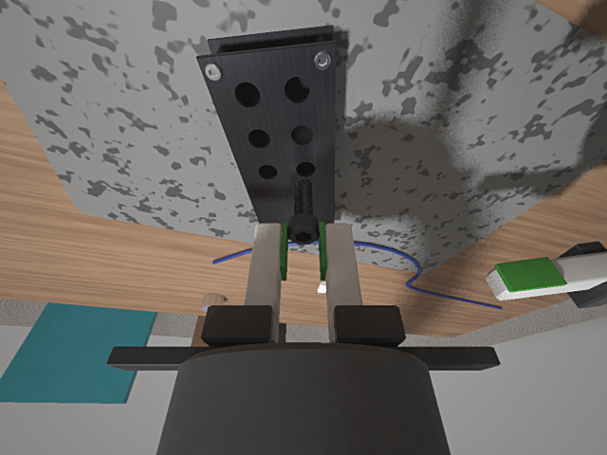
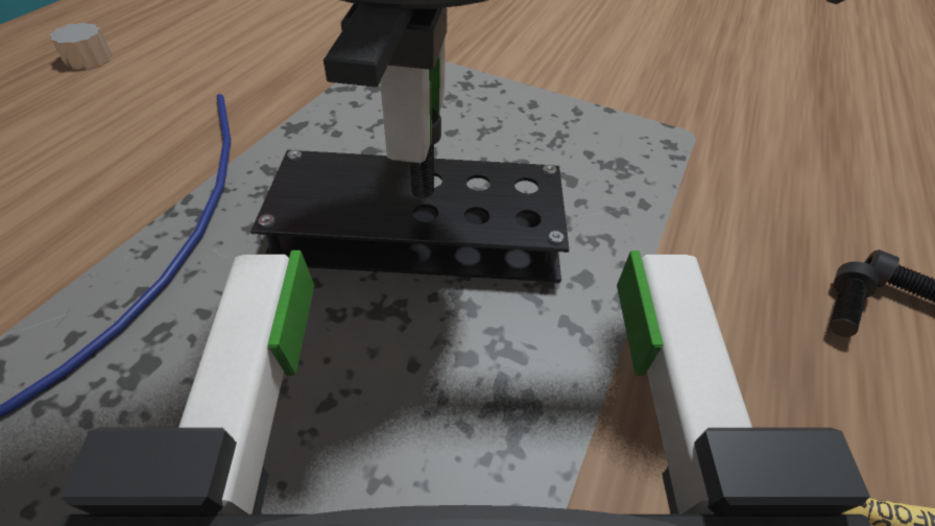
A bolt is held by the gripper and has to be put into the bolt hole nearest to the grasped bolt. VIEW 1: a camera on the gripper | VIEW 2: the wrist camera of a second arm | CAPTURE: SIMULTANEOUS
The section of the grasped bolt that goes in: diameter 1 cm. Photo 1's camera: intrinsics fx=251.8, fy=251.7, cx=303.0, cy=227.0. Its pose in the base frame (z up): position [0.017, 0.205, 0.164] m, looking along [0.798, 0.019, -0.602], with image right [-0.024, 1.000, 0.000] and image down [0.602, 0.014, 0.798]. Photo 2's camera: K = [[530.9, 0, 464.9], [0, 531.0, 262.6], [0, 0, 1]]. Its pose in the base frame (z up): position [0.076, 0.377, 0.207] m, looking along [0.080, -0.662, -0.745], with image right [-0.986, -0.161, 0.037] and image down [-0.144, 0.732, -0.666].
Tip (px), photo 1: [303, 184]
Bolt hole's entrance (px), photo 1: [305, 169]
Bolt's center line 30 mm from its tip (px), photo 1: [303, 226]
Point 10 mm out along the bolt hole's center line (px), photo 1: [305, 181]
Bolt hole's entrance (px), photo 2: [425, 212]
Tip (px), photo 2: [422, 191]
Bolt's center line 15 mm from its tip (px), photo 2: [422, 162]
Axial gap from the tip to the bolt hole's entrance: 11.0 mm
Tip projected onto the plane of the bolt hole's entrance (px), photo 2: [423, 210]
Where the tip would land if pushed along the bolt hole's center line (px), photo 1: [303, 171]
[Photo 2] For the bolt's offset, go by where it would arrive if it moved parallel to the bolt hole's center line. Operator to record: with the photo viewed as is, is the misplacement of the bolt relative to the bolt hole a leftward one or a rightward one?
Leftward
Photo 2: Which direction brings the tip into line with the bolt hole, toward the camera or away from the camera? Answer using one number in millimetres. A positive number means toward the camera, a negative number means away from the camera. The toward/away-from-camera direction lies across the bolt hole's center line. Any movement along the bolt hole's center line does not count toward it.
+1.6
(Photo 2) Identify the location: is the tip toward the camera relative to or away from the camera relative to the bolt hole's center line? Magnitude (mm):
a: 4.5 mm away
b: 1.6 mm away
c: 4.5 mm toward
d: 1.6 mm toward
b
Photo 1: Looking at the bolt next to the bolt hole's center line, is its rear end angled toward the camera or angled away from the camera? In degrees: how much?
0 degrees
